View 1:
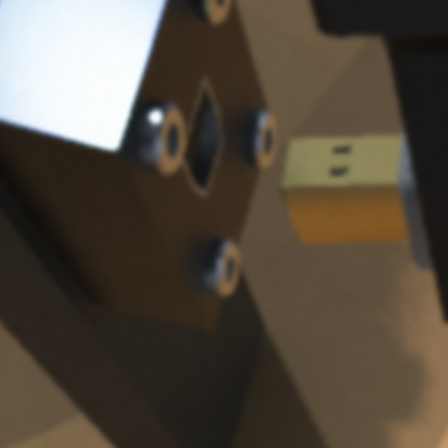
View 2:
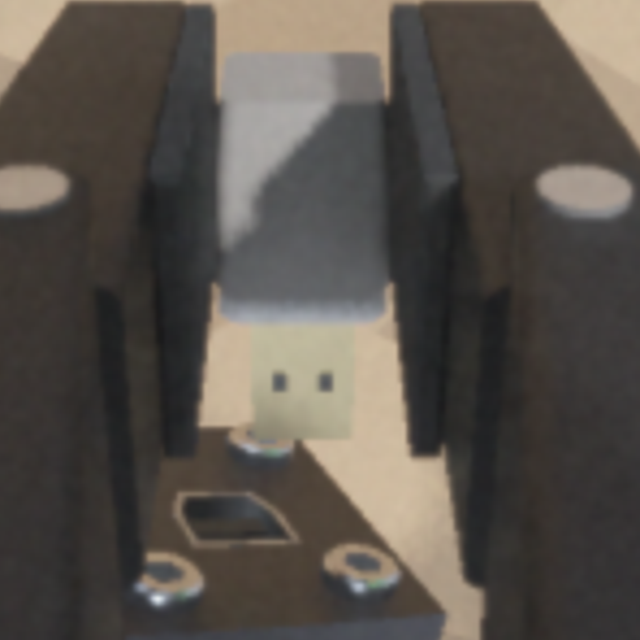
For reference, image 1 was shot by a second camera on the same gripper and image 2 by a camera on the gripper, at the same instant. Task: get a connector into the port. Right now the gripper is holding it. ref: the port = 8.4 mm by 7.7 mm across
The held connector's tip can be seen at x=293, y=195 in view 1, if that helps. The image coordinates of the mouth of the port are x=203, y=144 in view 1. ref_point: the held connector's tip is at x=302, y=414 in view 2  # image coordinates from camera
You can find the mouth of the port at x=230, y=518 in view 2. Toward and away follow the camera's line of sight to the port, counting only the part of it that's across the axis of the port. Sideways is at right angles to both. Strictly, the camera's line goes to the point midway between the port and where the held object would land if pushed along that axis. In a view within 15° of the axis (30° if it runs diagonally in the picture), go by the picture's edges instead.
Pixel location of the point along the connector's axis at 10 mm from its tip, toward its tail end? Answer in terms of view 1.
x=390, y=192
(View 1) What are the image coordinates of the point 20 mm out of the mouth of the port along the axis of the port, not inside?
x=393, y=195
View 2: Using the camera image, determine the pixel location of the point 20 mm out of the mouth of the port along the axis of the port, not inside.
x=272, y=301
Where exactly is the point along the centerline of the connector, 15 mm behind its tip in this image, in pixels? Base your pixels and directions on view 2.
x=302, y=255
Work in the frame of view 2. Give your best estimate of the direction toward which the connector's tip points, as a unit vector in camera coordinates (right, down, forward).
[0.00, 0.93, 0.36]
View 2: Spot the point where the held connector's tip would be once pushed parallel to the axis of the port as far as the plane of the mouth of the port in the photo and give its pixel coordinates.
x=279, y=525
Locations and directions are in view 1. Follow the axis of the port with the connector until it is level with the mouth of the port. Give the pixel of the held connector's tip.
x=189, y=167
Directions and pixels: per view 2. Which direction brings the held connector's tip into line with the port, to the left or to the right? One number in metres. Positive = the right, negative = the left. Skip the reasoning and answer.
-0.0042
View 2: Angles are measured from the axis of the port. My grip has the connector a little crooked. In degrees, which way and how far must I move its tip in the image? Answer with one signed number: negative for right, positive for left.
9.7°
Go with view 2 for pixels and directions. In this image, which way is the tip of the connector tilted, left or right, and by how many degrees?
Right, 9.7 degrees
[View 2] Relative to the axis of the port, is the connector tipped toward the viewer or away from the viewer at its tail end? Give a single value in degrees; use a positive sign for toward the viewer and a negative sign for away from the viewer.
12.3
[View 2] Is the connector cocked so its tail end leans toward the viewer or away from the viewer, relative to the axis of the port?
Toward
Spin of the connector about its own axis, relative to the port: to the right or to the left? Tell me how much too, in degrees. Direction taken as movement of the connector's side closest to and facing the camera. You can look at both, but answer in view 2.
21.7° left
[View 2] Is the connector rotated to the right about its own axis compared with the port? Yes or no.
No
